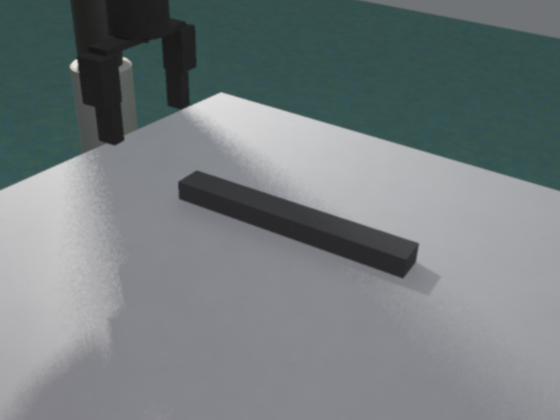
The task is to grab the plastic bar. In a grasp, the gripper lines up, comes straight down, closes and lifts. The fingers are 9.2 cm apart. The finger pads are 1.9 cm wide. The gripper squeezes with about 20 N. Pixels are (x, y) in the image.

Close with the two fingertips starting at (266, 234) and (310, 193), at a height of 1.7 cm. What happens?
It's held firmly, and lifts cleanly.
